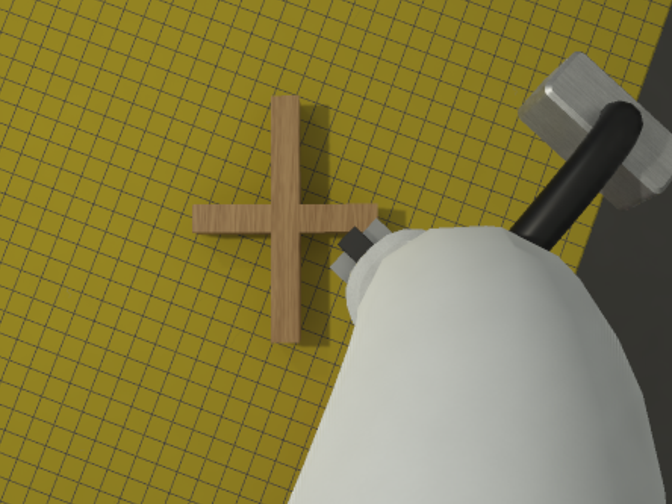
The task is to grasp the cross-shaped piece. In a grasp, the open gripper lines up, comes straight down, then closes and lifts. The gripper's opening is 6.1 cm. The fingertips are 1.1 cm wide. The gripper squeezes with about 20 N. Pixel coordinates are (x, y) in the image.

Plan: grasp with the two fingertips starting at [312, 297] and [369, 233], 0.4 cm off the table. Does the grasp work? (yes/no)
no
